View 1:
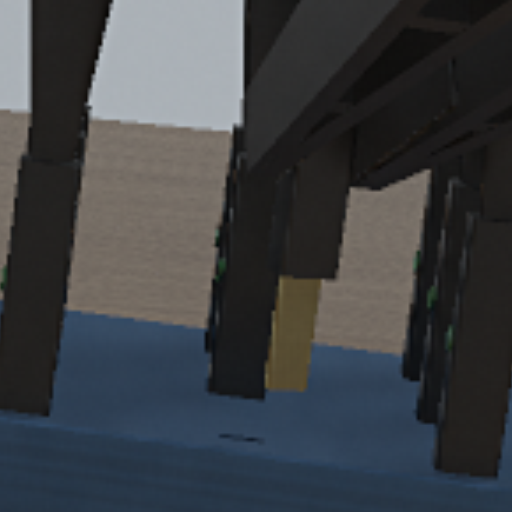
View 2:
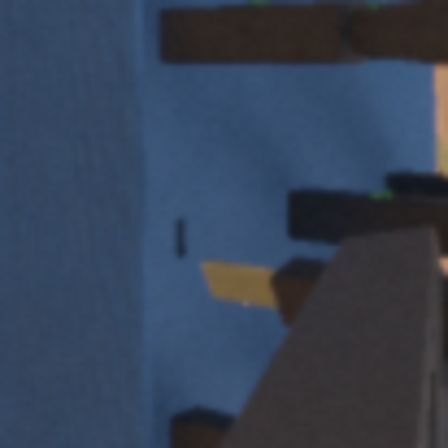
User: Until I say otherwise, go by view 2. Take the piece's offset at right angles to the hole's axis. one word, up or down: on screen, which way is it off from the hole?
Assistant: down
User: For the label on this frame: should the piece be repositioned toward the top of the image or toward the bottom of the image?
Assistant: Top
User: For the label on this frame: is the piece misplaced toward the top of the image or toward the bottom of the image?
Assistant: Bottom
